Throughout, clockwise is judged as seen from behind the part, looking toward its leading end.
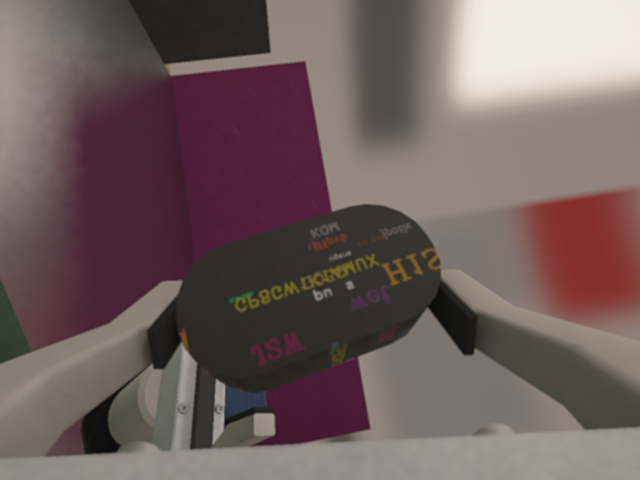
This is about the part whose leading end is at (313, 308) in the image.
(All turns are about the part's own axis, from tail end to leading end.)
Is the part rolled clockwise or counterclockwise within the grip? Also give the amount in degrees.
Counterclockwise, 18 deg
